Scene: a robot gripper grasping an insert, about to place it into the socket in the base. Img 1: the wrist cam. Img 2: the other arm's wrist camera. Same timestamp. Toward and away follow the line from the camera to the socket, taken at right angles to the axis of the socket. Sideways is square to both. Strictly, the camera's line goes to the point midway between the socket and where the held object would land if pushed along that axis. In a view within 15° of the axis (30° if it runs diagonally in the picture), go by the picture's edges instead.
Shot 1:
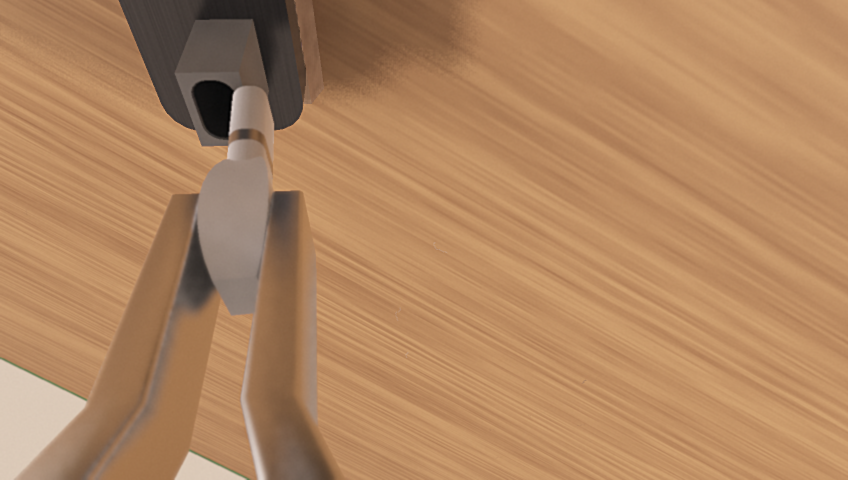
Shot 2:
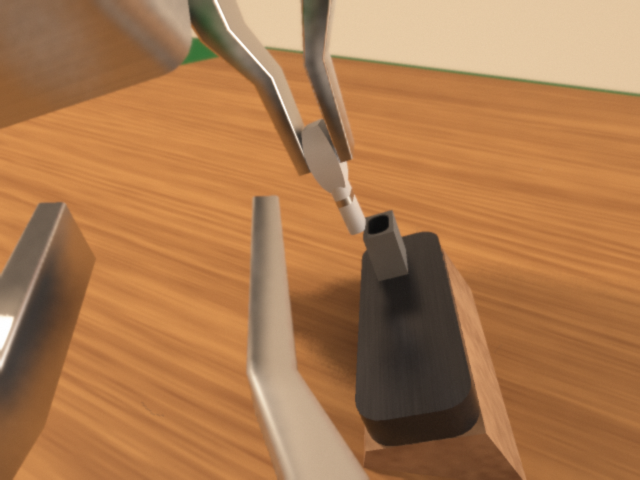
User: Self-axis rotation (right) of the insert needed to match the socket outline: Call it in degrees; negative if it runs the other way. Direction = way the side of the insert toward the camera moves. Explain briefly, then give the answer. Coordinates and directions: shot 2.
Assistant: Across its tip, its midline runs from (351, 230) to (365, 224)
Matched to the socket, that would run from (351, 230) to (365, 224)
So it's rolled about 0°
Answer: 0
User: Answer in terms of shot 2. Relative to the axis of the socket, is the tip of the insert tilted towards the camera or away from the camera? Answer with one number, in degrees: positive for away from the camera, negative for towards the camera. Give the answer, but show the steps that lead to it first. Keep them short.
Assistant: Tip at (358, 227)
30 mm back along its center line: (320, 145)
If it were straight, that would be at (326, 144)
The difference has a component of 2.4 px away from the camera
At about 0.9 px/mm, that's 2.4 / 0.9 = 2.7 mm
Its rear end leans asin(2.7 / 30) = 5° that way, so its tip points towards the camera
Answer: -5
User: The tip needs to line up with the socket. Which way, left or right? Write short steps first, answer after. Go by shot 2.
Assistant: Tip at (358, 227), socket at (378, 224)
Gap along the axis ≈ 1.4 mm
Pushed straight in, it lands at (359, 231)
Its miss has a component of 19.8 px left
Scale that way ≈ 3.03 px/mm
Offset = 19.8 / 3.03 = 6.5 mm
Answer: right
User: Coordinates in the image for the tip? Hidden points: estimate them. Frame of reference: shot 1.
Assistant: (254, 109)
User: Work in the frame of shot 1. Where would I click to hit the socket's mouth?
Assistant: (219, 111)
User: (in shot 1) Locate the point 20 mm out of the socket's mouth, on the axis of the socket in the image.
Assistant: (196, 193)
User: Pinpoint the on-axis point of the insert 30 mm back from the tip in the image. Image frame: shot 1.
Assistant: (245, 255)
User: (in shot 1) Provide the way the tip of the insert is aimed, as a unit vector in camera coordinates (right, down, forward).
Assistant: [-0.14, -0.81, 0.58]
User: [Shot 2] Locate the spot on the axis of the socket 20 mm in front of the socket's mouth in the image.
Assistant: (358, 170)
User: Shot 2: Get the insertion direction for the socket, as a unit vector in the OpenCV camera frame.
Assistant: [0.35, 0.83, 0.44]
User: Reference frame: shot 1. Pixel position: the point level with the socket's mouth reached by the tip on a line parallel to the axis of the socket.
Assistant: (255, 104)
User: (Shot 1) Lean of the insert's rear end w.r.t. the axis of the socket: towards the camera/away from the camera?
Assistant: away
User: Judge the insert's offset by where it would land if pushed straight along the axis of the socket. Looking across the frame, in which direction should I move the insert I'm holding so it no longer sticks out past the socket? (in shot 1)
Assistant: To the left.
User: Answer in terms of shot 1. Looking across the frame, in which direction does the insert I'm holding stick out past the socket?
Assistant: To the right.
